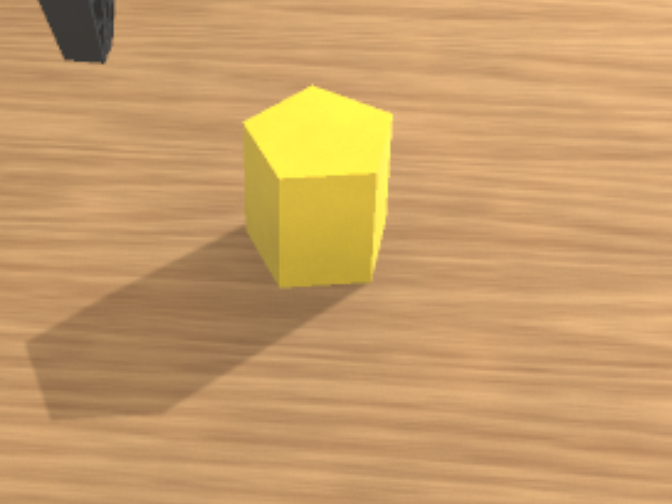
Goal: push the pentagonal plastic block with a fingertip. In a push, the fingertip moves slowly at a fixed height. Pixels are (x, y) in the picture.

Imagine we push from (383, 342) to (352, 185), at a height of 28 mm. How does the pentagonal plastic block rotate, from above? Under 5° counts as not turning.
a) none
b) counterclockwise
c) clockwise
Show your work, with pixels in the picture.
In the picture, it goes mostly up.
The center of mass is at (319, 189). Projected to the push's height, it's at (319, 172).
The push's line passes right of the center of mass.
Pushing up, right of the center of mass, turns it counterclockwise.
Answer: b
